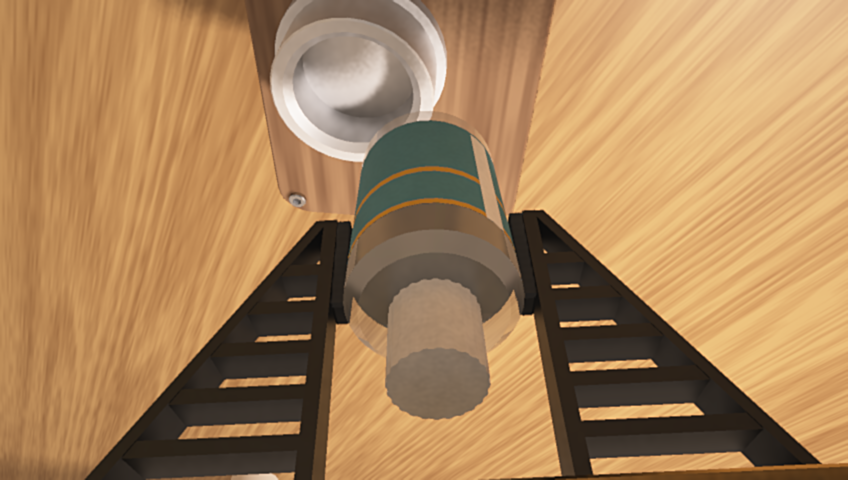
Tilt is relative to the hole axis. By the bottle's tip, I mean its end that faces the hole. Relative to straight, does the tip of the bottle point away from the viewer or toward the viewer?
away

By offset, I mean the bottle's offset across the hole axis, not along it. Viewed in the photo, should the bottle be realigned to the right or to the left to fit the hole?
Left

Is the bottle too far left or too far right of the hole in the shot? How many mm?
Right, 17.2 mm

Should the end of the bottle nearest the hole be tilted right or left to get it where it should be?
right
